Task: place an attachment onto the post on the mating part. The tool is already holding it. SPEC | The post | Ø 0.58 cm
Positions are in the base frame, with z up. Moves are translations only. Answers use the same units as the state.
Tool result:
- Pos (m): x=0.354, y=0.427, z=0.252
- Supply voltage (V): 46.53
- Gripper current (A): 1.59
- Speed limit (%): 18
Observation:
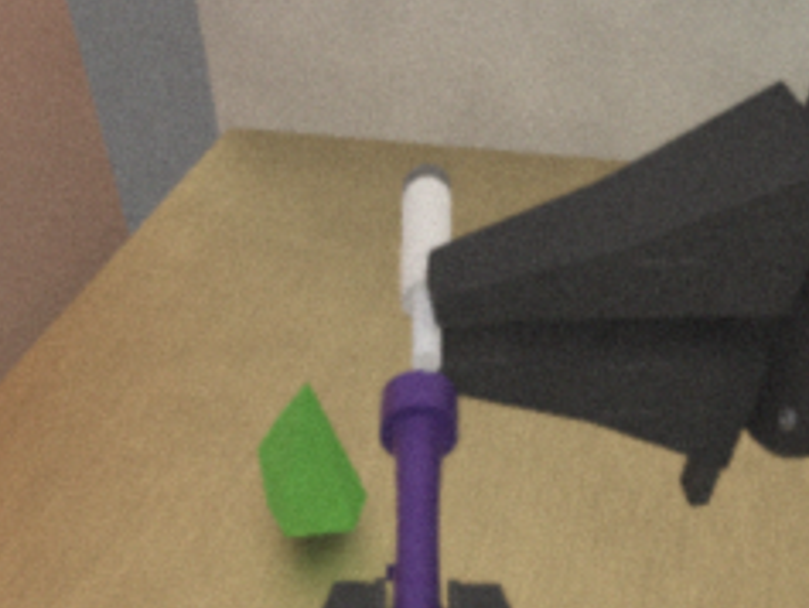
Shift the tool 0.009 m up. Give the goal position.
x=0.354, y=0.427, z=0.261
